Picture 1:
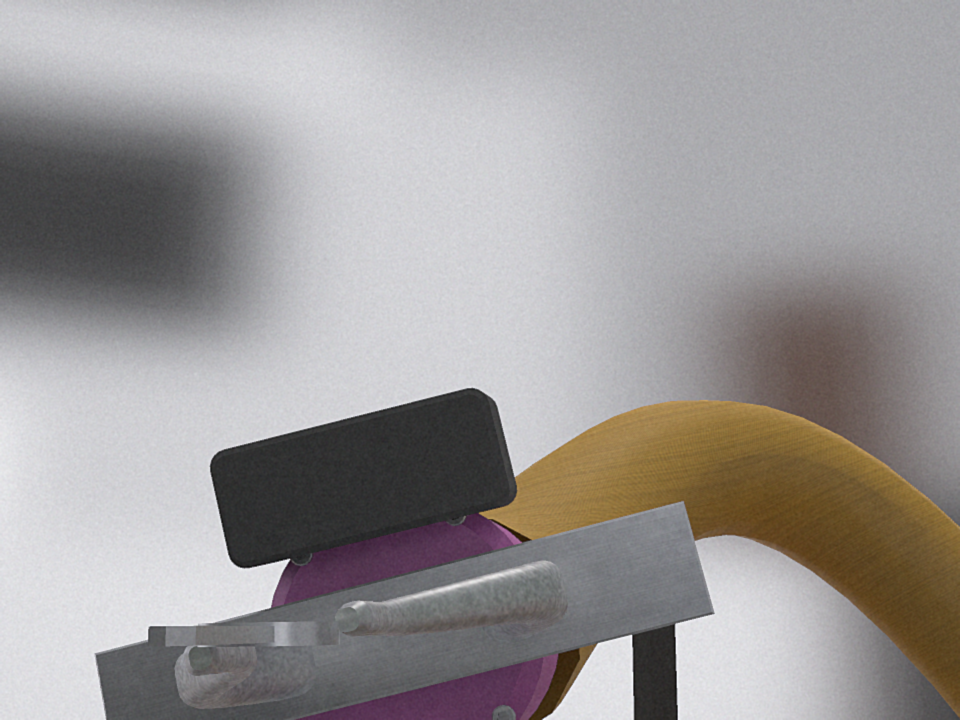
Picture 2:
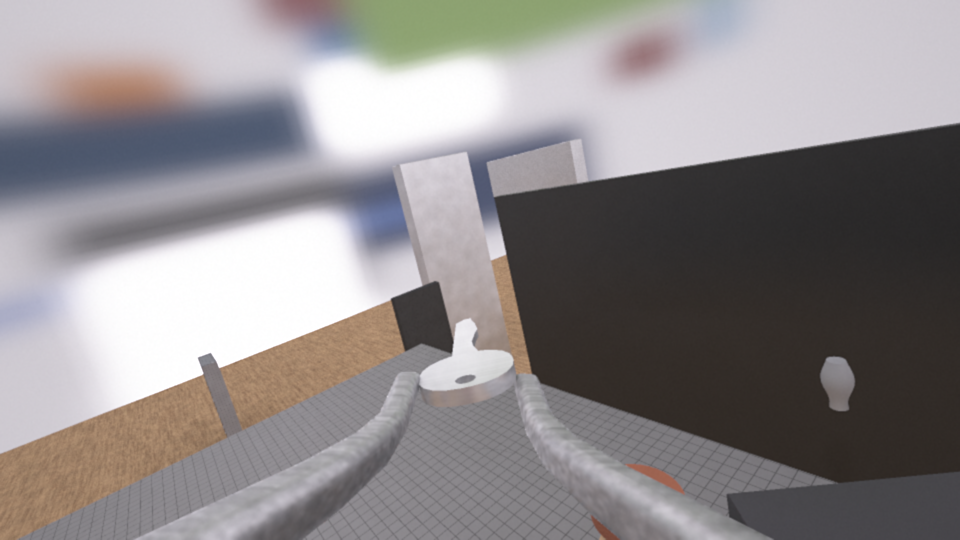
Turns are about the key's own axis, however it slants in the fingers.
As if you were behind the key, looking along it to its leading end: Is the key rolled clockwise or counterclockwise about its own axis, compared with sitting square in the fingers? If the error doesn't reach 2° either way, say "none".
counterclockwise

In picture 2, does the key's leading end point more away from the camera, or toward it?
away

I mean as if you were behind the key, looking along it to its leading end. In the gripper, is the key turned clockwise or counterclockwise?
counterclockwise
